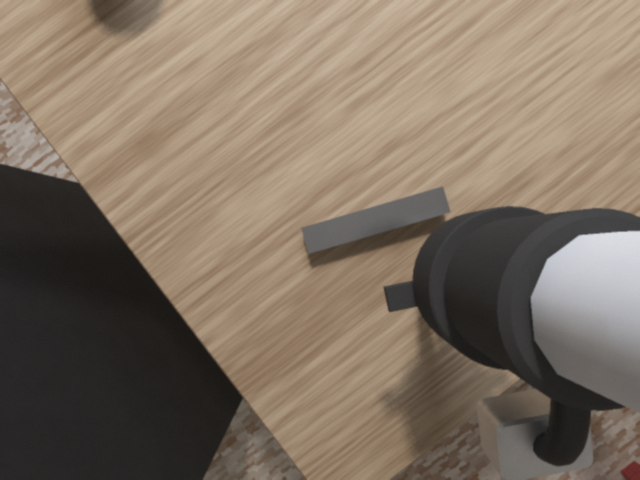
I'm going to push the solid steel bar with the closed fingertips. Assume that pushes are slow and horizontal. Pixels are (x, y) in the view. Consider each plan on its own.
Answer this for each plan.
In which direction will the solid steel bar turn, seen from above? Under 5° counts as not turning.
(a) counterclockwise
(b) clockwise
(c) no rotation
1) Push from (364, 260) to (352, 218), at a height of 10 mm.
b
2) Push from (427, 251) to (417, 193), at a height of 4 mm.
a
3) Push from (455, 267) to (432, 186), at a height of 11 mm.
a
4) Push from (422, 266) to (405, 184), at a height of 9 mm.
a
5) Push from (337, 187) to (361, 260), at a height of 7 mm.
a
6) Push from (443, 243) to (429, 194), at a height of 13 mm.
a
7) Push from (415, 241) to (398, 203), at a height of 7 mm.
a
